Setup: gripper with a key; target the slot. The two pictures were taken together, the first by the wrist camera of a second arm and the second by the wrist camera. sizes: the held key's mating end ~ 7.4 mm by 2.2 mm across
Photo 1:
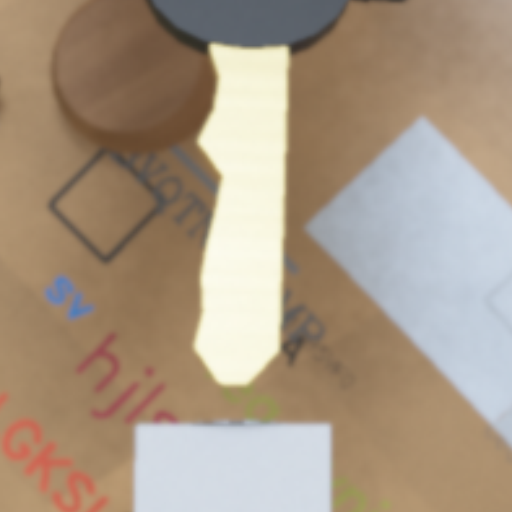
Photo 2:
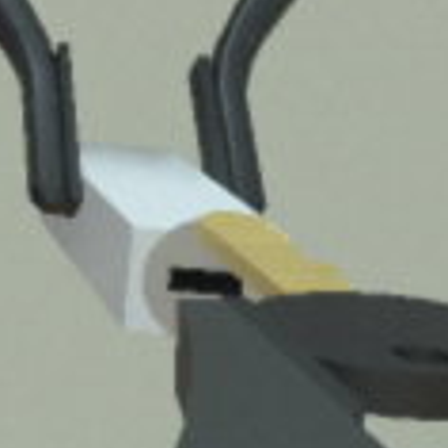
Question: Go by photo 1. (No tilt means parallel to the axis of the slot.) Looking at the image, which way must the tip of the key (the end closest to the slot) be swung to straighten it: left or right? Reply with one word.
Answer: right
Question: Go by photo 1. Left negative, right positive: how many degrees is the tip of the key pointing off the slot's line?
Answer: -2°
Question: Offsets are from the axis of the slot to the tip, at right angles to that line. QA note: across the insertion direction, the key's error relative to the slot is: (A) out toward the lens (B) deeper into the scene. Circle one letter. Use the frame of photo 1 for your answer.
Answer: A
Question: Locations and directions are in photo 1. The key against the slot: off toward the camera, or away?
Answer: toward the camera
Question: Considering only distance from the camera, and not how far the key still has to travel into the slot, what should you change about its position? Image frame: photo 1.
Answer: Move it farther from the camera
